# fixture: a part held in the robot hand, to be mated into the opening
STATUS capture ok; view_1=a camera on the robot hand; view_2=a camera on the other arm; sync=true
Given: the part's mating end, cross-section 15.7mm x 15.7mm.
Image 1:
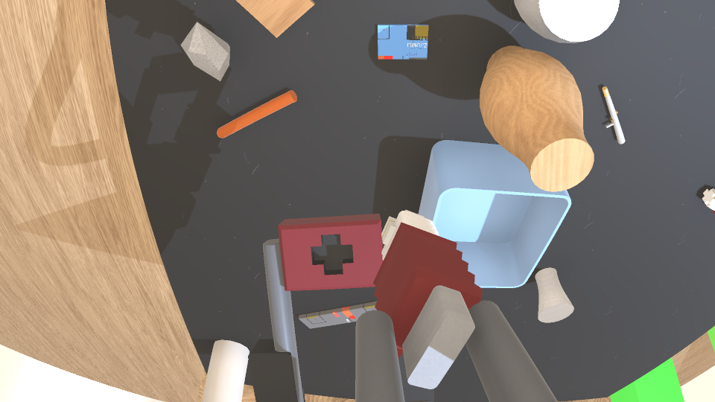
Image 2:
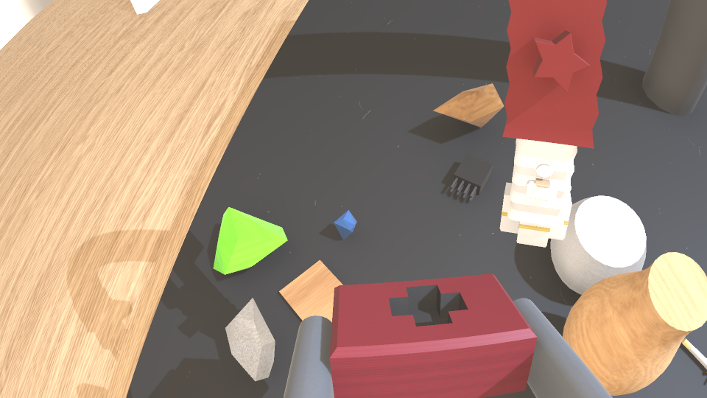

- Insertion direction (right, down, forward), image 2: [0.06, 0.96, 0.28]
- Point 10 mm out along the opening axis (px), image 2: (428, 262)
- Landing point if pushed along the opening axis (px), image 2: (527, 271)
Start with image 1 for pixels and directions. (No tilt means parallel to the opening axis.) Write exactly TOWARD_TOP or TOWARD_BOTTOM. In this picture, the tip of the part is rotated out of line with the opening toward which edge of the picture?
TOWARD_TOP
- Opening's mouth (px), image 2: (427, 303)
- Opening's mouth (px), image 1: (332, 254)
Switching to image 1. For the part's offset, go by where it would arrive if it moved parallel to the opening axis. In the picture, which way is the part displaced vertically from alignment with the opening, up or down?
Up
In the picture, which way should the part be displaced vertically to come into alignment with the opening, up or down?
Down
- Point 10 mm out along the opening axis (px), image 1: (330, 261)
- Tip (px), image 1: (405, 231)
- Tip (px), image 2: (532, 228)
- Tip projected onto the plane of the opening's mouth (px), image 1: (402, 225)
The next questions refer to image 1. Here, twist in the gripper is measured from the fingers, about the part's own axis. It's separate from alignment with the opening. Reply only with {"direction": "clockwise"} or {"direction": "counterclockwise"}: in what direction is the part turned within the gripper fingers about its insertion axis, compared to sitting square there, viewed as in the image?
{"direction": "clockwise"}
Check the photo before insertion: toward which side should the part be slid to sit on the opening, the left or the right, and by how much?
The left, 27 mm
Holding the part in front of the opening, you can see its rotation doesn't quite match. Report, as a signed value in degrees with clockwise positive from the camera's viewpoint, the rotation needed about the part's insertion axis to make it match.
-25 degrees
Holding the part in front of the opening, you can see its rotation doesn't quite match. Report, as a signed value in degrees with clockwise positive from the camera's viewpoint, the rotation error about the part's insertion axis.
+25 degrees
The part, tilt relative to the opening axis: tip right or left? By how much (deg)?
0 deg
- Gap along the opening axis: 12 mm
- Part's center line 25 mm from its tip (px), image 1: (414, 263)
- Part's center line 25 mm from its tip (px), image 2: (546, 127)
